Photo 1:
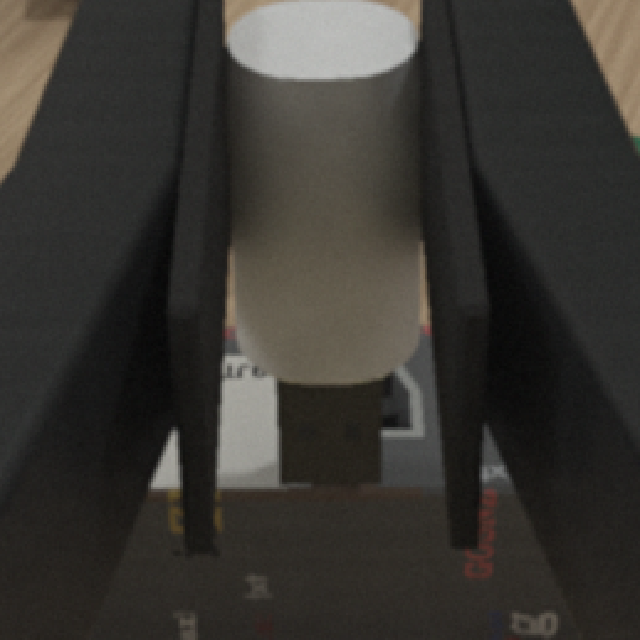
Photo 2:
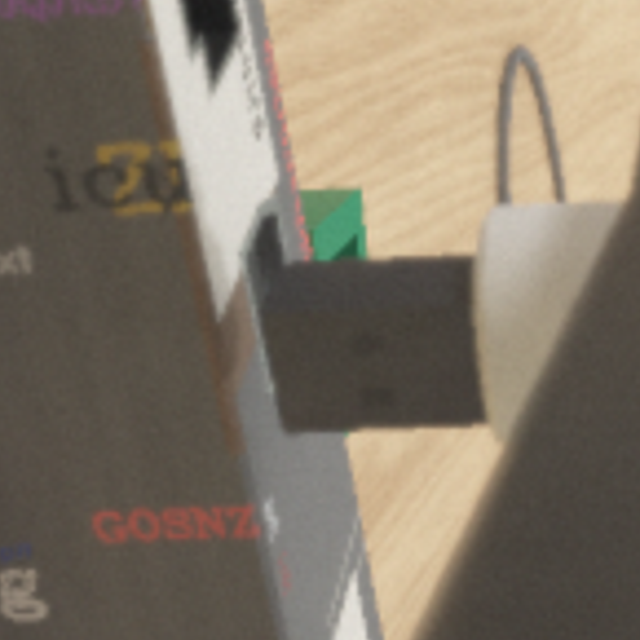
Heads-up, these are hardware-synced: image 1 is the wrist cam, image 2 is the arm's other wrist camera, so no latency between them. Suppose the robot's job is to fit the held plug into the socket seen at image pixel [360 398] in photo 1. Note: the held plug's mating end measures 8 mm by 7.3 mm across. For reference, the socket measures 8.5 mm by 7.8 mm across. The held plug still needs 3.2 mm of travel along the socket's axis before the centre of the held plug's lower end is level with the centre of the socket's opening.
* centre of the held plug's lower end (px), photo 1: (330, 454)
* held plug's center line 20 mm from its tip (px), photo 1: (326, 253)
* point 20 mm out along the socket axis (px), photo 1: (359, 208)
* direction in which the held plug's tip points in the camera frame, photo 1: [0.04, 0.86, 0.51]
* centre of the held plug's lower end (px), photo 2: (282, 338)
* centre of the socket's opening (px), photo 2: (270, 284)
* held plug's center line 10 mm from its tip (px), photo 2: (458, 330)
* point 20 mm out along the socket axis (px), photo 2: (598, 270)
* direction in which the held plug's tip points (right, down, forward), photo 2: [-1.00, 0.04, 0.06]
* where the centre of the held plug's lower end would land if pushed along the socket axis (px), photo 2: (225, 340)
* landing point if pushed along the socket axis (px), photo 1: (330, 483)

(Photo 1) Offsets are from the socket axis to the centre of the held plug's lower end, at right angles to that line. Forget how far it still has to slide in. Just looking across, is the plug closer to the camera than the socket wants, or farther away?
closer

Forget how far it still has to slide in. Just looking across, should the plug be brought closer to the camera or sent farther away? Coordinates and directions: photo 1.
farther away

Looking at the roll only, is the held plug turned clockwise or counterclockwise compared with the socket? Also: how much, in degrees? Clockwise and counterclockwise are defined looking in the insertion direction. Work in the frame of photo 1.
0 degrees

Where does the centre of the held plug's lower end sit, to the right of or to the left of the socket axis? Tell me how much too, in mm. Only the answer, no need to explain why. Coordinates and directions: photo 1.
2.6 mm left

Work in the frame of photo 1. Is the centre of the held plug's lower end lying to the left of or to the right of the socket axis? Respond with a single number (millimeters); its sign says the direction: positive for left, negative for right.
2.6
